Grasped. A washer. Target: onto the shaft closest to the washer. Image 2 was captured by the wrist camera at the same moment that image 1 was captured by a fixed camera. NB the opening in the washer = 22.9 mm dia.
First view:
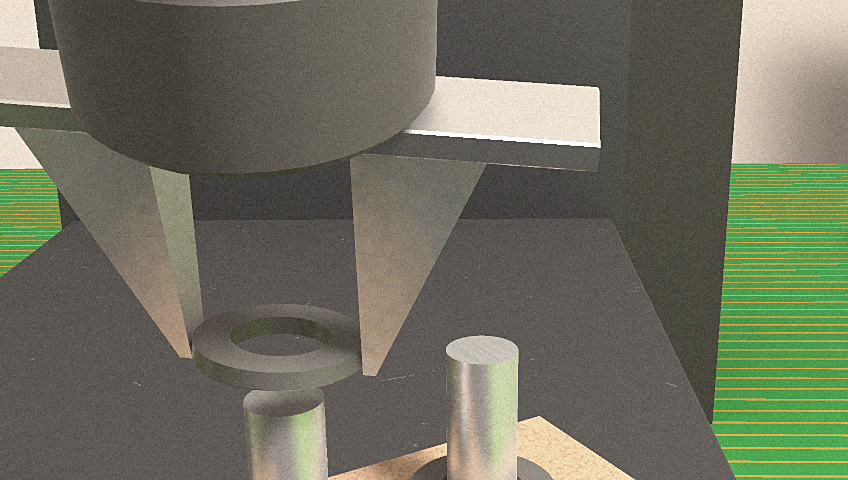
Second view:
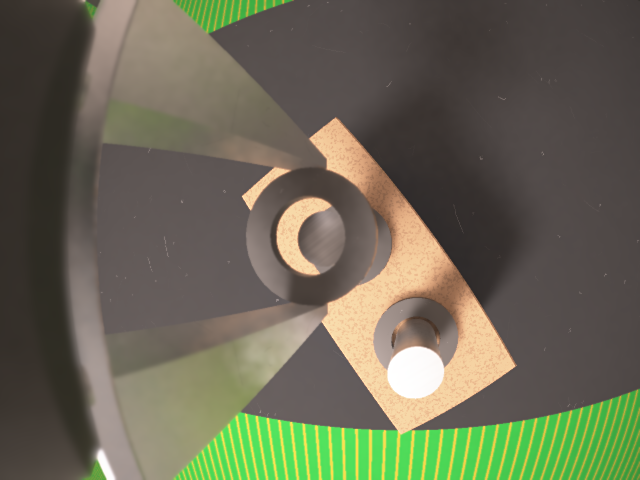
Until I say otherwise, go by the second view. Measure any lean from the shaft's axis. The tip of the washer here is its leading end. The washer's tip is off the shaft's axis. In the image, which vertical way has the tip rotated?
Up
